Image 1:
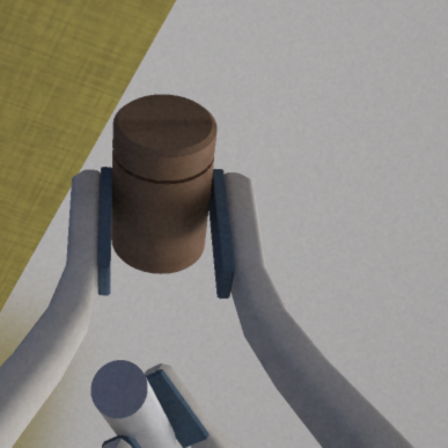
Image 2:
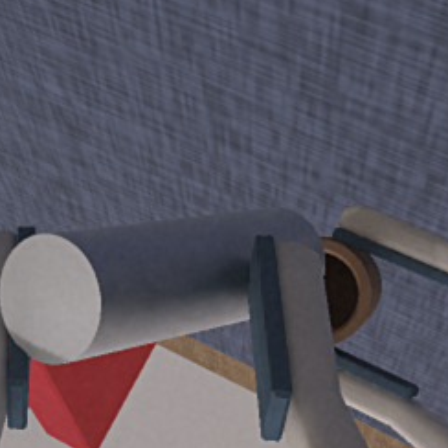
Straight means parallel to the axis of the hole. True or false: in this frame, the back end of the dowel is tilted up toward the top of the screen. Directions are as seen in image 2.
False
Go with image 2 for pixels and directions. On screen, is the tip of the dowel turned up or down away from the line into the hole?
up
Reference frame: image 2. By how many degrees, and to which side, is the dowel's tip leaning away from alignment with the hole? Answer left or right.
22 degrees, right
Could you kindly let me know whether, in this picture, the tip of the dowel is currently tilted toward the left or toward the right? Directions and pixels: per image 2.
The tip is tilted toward the right.
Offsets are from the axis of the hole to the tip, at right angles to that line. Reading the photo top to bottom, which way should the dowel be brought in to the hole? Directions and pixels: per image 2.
Toward the bottom
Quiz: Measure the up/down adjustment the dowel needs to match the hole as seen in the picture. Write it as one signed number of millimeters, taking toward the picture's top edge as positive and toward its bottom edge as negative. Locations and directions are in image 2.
-6.0 mm
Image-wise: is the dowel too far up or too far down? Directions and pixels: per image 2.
Too far up
